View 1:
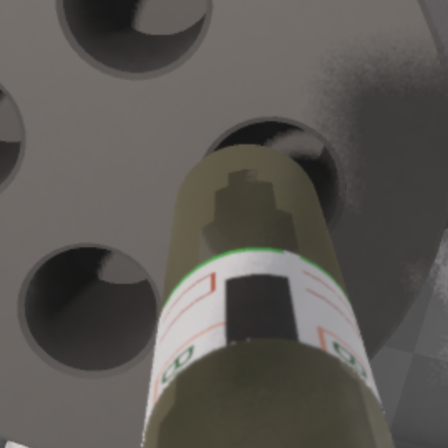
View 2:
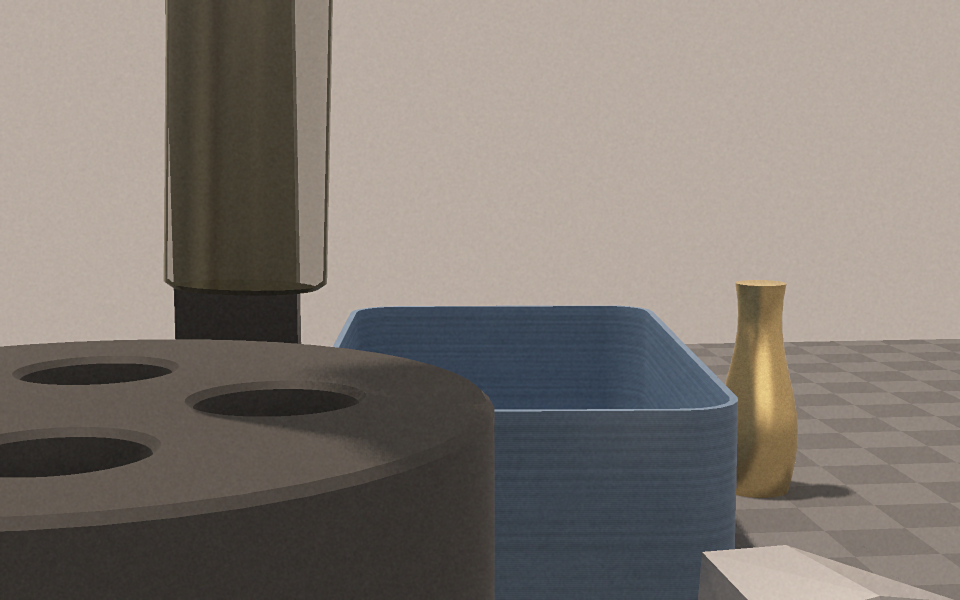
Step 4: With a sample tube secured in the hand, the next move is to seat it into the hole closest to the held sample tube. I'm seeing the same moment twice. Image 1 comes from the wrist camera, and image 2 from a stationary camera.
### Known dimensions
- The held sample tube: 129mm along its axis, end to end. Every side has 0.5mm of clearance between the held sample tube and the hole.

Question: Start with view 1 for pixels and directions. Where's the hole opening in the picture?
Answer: [270, 190]
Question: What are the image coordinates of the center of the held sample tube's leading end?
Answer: [246, 213]
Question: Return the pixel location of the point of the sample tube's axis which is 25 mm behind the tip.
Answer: [250, 254]
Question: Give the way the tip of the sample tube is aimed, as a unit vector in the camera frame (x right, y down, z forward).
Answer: [-0.02, -0.28, 0.96]
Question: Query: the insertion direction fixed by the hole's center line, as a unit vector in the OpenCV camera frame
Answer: [0.02, -0.28, 0.96]
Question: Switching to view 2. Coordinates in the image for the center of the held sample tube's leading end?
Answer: [246, 287]
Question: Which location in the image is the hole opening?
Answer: [276, 397]
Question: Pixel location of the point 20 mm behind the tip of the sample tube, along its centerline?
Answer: [247, 175]
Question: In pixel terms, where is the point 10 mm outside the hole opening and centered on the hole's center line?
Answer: [275, 343]
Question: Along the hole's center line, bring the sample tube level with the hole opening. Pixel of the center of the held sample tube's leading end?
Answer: [248, 398]
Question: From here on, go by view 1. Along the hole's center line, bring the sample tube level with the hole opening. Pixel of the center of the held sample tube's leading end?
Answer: [248, 186]
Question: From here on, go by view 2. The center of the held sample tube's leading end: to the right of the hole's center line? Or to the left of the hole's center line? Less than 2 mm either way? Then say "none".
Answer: left
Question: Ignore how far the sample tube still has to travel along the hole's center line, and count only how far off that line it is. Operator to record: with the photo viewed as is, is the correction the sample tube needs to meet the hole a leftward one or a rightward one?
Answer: Rightward
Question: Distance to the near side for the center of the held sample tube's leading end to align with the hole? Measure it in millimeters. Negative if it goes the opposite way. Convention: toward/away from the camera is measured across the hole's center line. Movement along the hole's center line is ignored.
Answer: 0.0
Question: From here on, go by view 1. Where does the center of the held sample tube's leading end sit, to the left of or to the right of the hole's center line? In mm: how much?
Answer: 4.9 mm left
